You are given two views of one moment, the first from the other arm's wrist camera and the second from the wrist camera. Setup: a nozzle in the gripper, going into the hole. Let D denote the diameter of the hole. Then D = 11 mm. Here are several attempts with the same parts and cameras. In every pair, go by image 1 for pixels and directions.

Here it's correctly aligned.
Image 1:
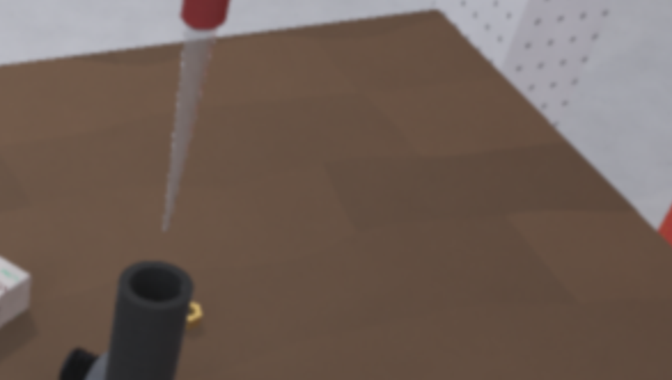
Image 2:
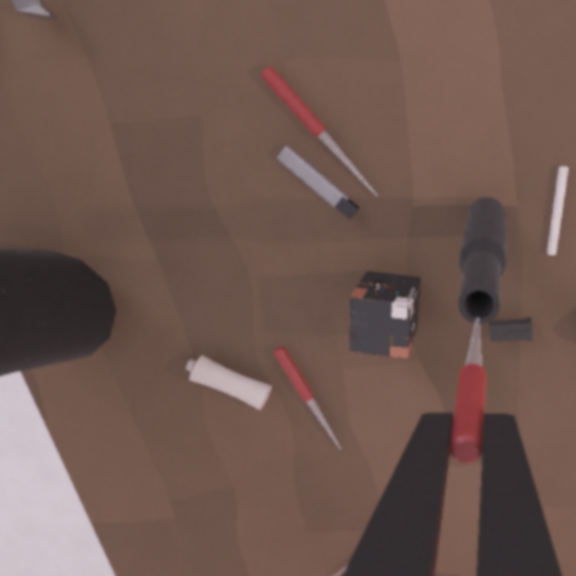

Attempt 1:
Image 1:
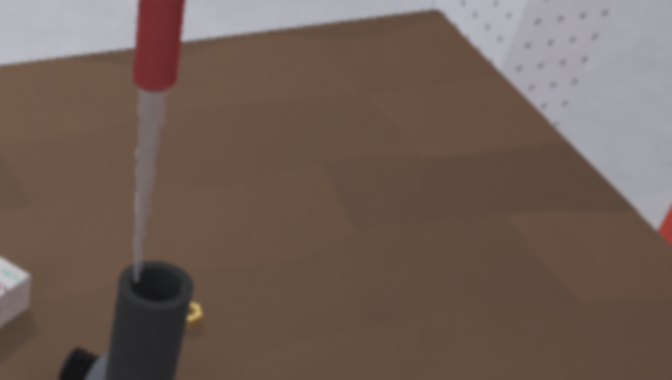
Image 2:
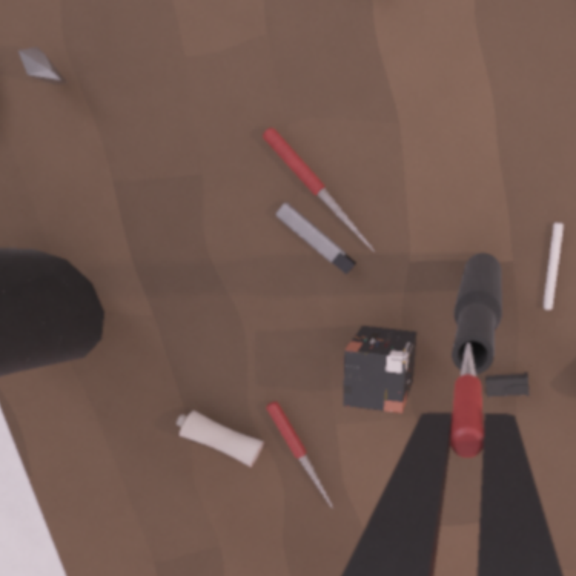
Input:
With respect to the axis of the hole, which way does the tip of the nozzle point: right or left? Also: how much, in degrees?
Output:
3.2° right
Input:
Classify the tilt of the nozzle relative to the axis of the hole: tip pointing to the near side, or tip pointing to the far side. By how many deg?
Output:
1.5° to the near side
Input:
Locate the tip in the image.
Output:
(136, 280)
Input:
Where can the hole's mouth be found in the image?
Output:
(155, 284)
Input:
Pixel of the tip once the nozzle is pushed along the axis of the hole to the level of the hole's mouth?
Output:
(134, 291)
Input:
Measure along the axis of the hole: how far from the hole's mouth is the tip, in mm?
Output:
3 mm
